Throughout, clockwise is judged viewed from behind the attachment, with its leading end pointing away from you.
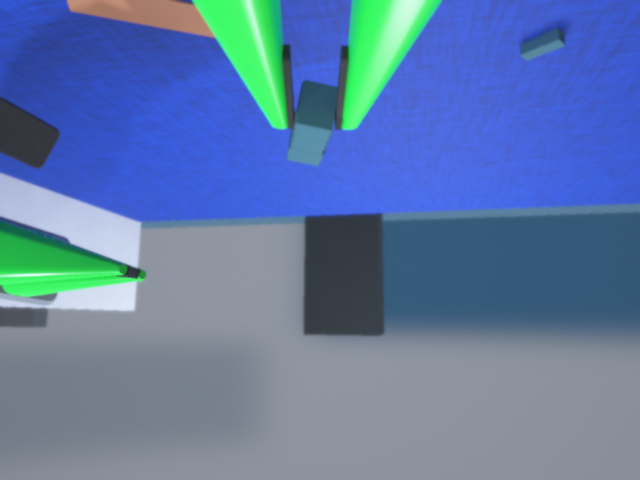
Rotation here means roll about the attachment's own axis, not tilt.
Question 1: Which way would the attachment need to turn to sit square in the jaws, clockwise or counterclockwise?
Counterclockwise
